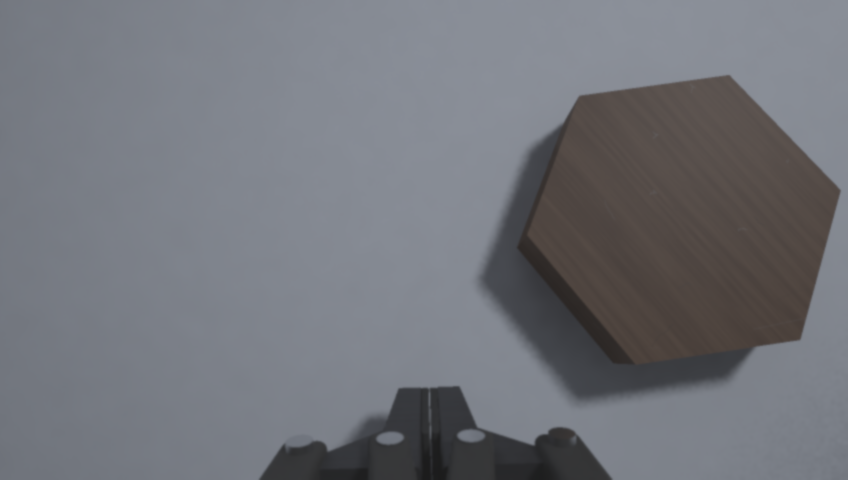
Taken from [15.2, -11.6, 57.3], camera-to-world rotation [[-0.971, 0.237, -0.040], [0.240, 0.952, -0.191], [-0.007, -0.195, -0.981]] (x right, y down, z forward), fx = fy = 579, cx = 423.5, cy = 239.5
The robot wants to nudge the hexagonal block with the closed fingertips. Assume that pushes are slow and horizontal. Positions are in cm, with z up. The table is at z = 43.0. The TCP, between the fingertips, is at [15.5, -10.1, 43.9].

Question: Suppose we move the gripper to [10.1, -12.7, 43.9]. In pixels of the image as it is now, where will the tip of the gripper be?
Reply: [626, 256]

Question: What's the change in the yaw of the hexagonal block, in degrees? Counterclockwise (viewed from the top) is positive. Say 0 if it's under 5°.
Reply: 0

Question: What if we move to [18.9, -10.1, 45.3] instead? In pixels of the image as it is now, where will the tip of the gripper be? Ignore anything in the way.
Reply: [262, 474]
